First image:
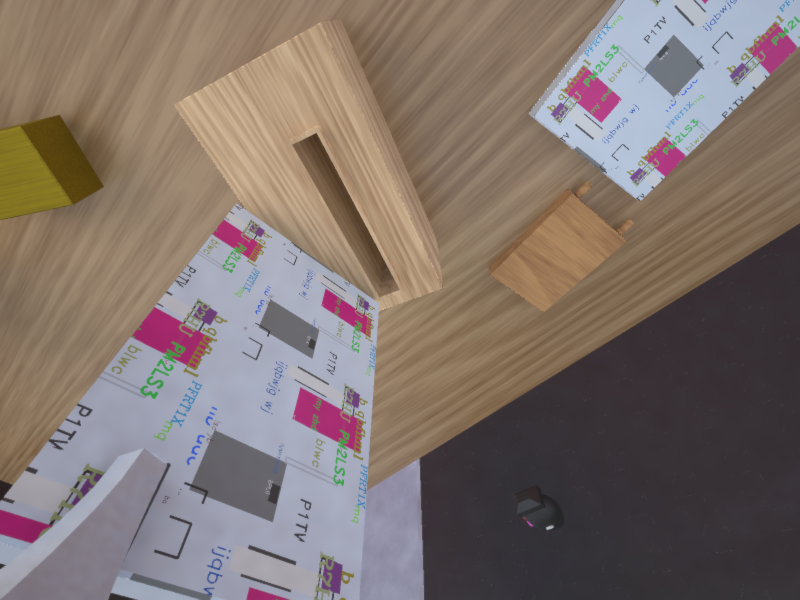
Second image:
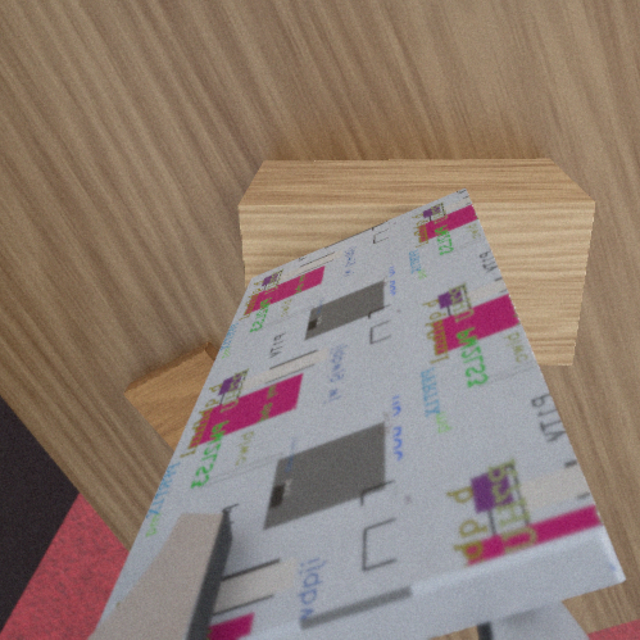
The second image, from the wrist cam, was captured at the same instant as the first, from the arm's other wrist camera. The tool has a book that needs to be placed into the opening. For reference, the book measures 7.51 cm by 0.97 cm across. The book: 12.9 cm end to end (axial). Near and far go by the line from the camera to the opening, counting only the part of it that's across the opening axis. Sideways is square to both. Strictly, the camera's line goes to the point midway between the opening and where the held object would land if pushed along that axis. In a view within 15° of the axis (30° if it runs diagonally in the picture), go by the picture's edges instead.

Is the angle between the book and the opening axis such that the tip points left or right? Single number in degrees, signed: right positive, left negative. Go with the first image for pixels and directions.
-1

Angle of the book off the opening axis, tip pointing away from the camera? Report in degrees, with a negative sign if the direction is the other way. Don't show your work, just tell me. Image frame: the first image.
-1

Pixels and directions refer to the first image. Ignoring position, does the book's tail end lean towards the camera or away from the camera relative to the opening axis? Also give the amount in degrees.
1° away

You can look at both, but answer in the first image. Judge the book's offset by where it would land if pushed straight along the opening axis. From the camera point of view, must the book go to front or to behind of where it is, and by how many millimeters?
To front, 24 mm

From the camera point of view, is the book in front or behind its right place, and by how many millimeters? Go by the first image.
Behind, 24 mm

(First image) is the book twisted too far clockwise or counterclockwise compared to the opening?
counterclockwise

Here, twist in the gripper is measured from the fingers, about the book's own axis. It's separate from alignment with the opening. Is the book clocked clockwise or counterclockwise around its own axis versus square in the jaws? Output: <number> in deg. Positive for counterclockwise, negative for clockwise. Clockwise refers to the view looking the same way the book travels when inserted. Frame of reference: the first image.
24

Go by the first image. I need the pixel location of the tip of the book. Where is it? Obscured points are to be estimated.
[307, 263]

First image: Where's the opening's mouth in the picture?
[351, 224]

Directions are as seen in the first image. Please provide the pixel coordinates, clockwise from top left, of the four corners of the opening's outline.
[292, 144], [316, 132], [399, 289], [379, 297]

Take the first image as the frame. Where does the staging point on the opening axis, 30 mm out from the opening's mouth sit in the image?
[343, 259]

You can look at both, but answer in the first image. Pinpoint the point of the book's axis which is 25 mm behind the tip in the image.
[296, 296]

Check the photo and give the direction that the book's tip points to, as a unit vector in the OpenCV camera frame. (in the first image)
[0.00, -0.58, 0.81]

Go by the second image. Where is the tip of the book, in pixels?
[361, 246]

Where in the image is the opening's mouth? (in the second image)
[387, 315]

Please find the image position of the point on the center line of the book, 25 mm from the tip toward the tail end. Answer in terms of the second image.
[359, 280]

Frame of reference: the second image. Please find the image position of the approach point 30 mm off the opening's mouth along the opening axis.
[390, 366]

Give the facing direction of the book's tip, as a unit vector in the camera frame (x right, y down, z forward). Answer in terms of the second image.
[0.00, -0.40, 0.92]

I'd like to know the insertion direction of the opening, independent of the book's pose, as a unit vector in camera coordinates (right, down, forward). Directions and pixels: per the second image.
[-0.02, -0.40, 0.92]

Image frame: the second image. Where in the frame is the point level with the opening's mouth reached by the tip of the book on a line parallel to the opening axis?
[361, 245]

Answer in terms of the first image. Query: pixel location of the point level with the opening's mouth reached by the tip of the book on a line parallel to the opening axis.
[307, 262]
